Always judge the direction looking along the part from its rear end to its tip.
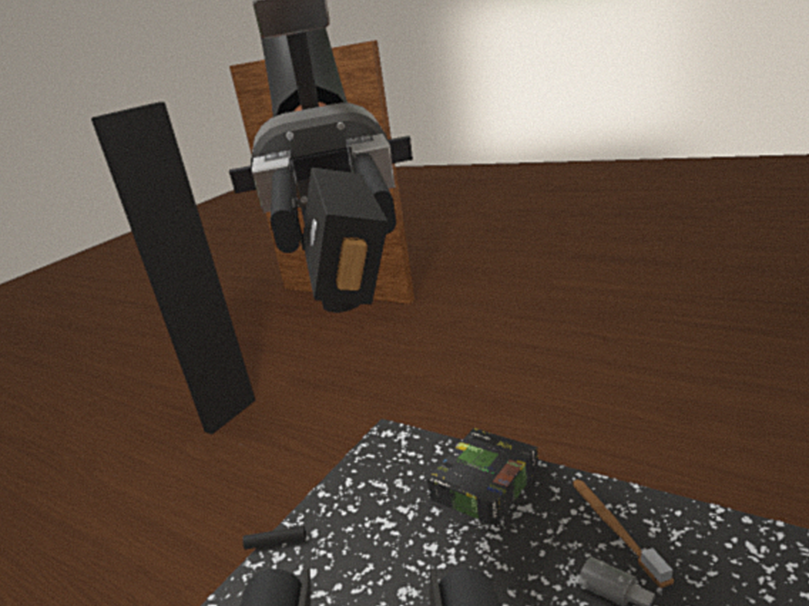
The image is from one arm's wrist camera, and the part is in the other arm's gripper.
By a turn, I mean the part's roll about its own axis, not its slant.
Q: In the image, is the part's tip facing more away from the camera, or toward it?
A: toward
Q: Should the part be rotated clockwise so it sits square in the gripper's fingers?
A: yes
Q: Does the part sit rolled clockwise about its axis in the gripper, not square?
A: no
